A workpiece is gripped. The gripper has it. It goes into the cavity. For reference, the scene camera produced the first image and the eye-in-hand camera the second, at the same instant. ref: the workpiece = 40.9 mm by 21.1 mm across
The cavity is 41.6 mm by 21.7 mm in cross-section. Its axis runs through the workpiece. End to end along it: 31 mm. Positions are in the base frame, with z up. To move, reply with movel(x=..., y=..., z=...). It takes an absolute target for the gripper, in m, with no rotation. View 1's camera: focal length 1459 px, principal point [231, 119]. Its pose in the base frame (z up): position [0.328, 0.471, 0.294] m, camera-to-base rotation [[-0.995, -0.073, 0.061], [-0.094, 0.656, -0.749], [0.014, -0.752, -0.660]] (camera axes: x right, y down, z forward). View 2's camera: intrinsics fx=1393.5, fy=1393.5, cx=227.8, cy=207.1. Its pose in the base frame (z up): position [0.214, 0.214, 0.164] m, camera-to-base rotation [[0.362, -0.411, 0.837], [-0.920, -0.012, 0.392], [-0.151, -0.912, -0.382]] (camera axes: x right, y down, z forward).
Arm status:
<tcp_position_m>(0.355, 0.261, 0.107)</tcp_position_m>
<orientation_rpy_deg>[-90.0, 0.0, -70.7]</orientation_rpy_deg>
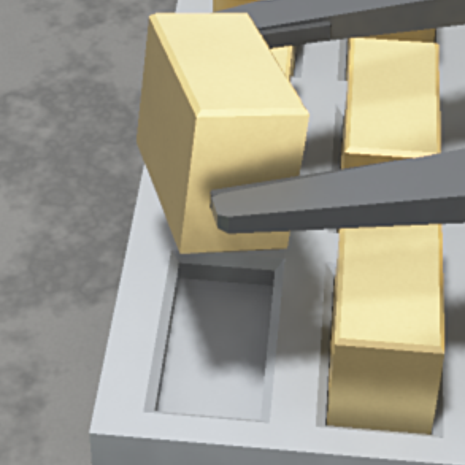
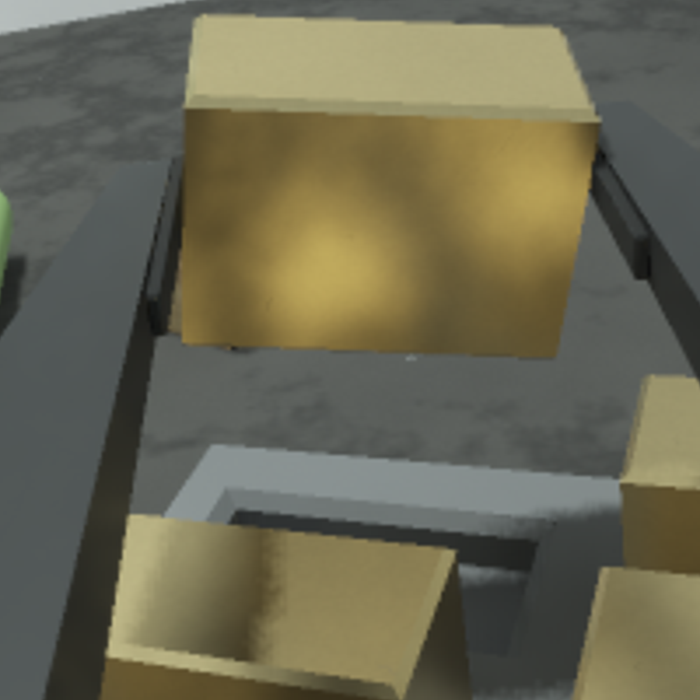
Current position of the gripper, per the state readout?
(0.355, 0.261, 0.107)
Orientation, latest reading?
[-90.0, 0.0, -70.7]
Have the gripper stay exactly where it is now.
movel(x=0.355, y=0.261, z=0.107)
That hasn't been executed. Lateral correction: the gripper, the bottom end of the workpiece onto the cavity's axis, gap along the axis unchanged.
movel(x=0.352, y=0.265, z=0.107)
